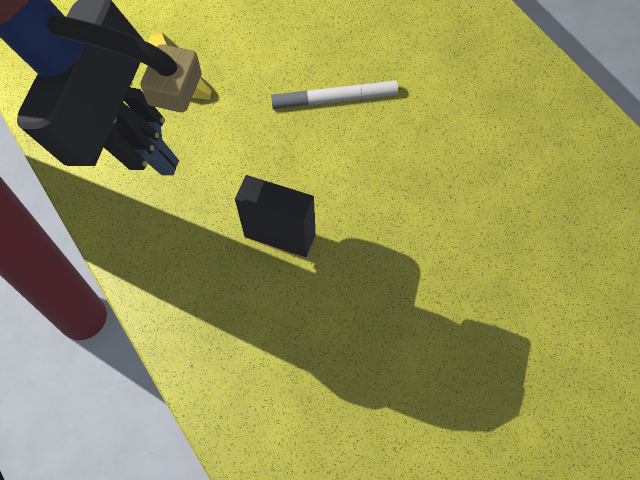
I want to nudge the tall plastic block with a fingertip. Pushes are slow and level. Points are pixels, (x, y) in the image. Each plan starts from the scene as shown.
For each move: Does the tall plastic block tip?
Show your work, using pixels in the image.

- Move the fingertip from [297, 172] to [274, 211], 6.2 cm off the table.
Center of mass: [277, 217]
The push is 6.2 cm up, and the edge of the base is 1.4 cm past the center of mass.
Tipping takes table friction over about 0.2, and most tables have more.
Answer: Yes

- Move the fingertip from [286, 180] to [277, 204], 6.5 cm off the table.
Center of mass: [277, 217]
The push is 6.5 cm up, and the edge of the base is 1.4 cm past the center of mass.
Tipping takes table friction over about 0.2, and most tables have more.
Answer: Yes

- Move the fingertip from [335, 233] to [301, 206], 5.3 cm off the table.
Center of mass: [277, 217]
The push is 5.3 cm up, and the edge of the base is 3.4 cm past the center of mass.
Tipping takes table friction over about 0.6, and most tables have less.
Answer: No
